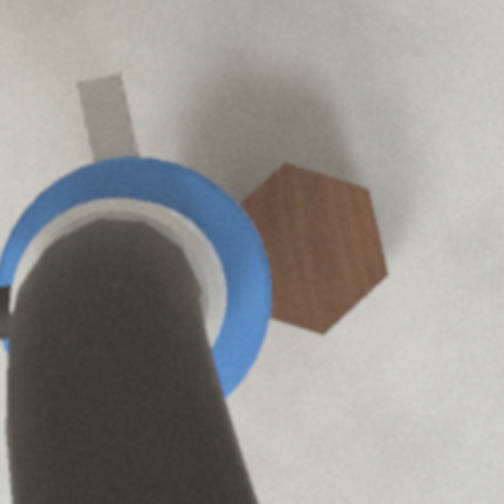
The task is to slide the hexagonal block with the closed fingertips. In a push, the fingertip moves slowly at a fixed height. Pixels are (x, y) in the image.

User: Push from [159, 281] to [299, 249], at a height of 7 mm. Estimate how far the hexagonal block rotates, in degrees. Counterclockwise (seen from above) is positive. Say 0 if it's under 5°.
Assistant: 0
